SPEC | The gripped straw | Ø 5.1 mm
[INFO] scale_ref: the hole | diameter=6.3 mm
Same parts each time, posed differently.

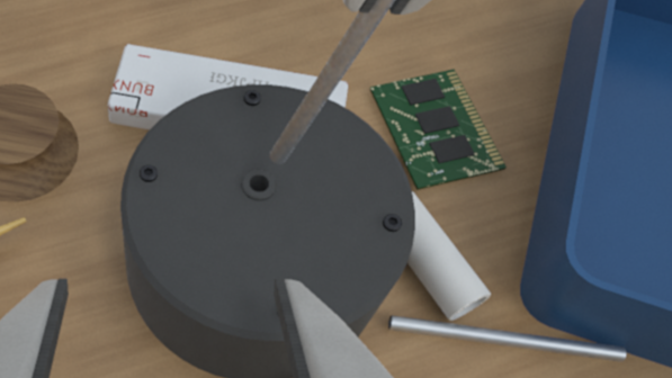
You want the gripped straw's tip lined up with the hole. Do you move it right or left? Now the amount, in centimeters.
0.4 cm left
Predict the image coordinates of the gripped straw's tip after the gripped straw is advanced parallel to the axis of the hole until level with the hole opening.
(269, 191)

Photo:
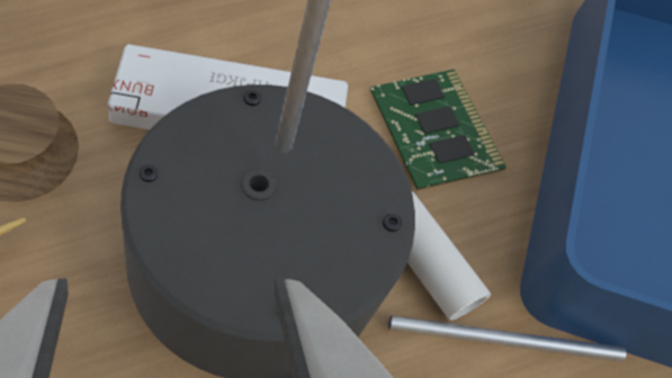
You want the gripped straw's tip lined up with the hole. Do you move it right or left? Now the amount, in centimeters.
0.4 cm left
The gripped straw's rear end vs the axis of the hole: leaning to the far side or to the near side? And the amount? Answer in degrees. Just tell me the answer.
0 degrees
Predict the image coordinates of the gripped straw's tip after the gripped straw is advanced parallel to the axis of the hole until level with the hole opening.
(274, 181)
